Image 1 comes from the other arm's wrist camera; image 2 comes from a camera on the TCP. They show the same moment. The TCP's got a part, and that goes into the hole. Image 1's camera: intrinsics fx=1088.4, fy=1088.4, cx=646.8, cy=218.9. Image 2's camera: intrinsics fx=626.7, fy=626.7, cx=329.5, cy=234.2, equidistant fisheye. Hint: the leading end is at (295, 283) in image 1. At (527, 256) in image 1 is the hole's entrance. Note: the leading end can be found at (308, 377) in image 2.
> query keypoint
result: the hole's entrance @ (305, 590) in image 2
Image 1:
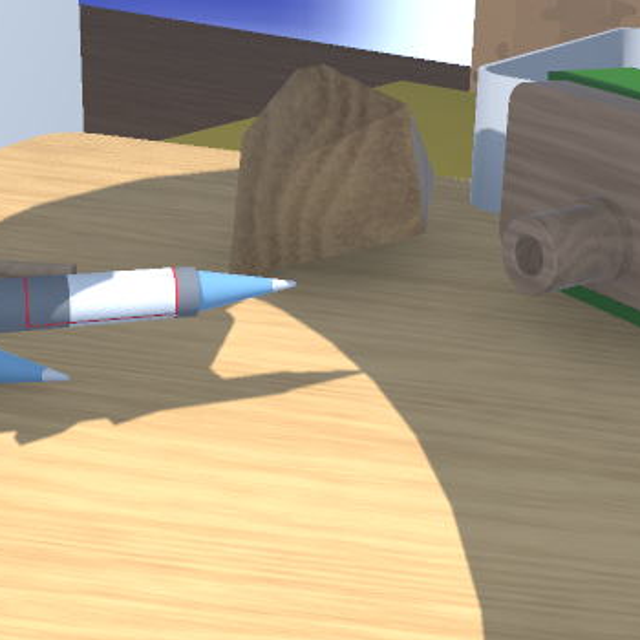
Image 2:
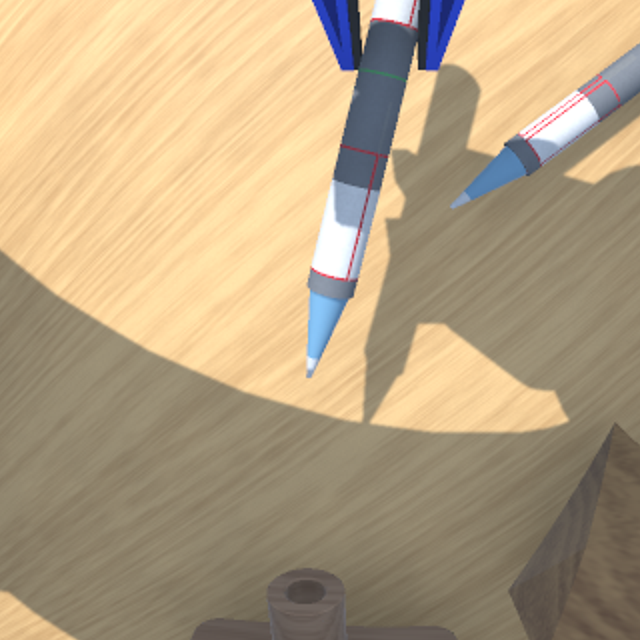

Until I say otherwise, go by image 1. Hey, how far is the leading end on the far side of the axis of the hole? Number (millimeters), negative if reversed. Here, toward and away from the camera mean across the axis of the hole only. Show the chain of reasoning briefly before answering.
Image 1: leading end at (295, 283), hole at (527, 256)
Image 2: leading end at (308, 377), hole at (305, 590)
Let g be the gap along the axis, d the offset away from image 1's camera, and s the offset downward in image 1
s ≈ -5.4 mm
In image 1 it looks 53.9 mm out along the axis: 0.76 g + 0.65 d + 0.01 s = 53.9
In image 2 it looks 4.3 mm across the axis (right is positive): 0.97 d - 0.25 s = 4.3
Solving: g = 68.4 mm, d = 3.0 mm
Answer: 3.0
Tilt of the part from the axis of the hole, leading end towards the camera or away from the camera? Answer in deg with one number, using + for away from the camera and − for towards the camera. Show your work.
If it were straight, the part would be seen about 61° from end-on
It's seen about 75° from end-on
Its back end leans 75 - 61 = 14° away from the camera, so its leading end points towards the camera
Answer: -14
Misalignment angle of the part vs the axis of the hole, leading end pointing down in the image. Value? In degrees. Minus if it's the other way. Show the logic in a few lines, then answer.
Leading end at (295, 283)
50 mm back along its center line: (51, 302)
If it were straight, that would be at (69, 329)
The difference has a component of 31.8 px up in the image
At about 4.9 px/mm, that's 31.8 / 4.9 = 6.5 mm
Its back end leans asin(6.5 / 50) = 7° that way, so its leading end points down in the image
Answer: 7
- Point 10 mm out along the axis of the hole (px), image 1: (499, 262)
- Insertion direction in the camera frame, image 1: [0.66, -0.14, 0.74]
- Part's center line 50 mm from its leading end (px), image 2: (359, 171)
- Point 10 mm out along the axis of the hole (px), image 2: (303, 563)
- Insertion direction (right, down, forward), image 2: [0.04, 0.99, 0.13]
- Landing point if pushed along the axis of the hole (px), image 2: (321, 598)
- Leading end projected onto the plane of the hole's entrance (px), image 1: (516, 238)
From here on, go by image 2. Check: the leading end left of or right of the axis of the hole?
Right
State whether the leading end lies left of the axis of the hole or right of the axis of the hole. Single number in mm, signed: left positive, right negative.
-4.4
